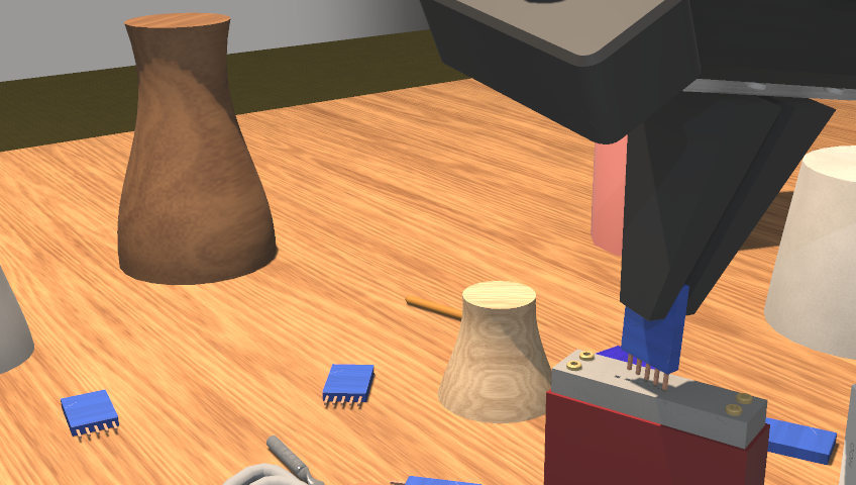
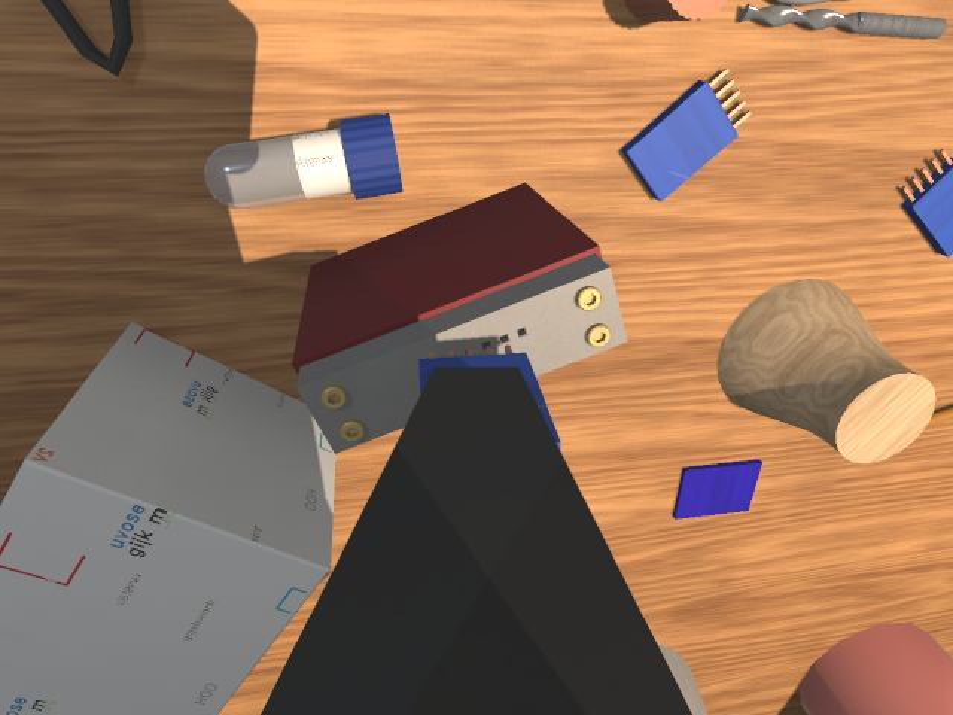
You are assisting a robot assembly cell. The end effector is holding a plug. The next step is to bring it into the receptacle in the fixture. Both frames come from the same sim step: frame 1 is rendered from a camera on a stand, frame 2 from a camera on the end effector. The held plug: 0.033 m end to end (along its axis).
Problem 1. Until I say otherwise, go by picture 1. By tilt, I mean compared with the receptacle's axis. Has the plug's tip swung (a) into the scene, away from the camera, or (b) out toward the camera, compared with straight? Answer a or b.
a

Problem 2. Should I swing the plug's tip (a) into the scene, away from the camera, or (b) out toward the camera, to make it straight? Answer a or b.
b

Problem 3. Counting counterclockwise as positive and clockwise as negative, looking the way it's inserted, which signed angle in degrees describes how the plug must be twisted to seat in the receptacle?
18°

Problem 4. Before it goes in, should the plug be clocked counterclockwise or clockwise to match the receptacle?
counterclockwise

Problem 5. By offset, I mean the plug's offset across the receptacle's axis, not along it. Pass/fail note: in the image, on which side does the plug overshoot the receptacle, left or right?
Right

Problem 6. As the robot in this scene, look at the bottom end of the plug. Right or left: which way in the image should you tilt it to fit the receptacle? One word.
right

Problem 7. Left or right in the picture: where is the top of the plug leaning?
Right

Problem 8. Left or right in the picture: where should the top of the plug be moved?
Left

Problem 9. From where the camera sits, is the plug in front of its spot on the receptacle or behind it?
in front

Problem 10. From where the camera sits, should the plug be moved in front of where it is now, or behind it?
behind

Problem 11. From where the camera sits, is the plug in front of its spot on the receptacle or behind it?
in front
